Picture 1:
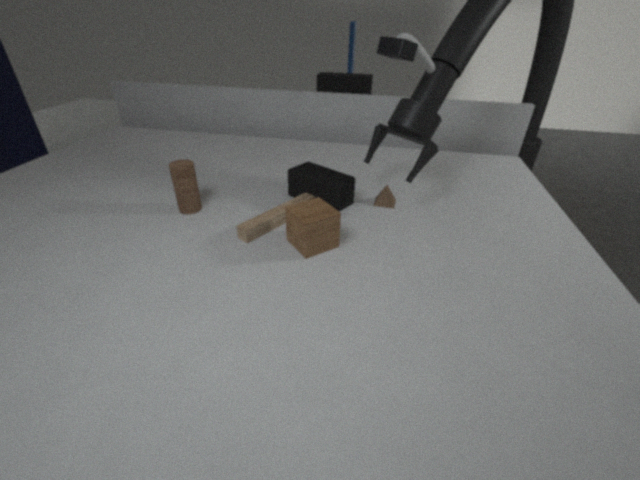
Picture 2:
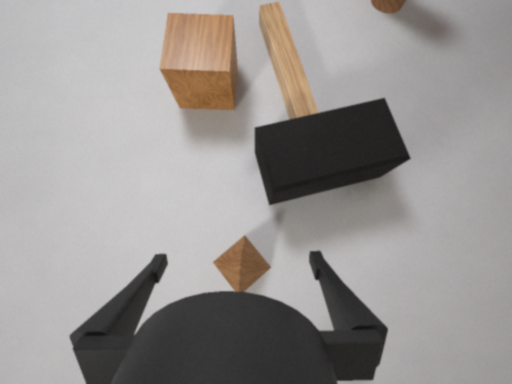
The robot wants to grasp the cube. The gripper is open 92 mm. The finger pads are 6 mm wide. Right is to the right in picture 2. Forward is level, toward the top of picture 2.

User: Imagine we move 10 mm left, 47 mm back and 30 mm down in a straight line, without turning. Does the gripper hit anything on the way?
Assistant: No.
